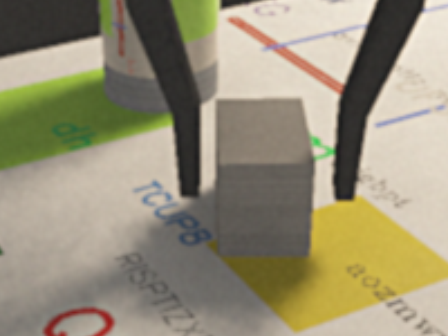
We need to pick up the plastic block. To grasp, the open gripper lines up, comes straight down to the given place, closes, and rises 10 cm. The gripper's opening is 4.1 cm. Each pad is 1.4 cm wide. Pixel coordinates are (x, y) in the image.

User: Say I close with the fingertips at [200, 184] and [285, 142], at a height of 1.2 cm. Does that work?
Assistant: No
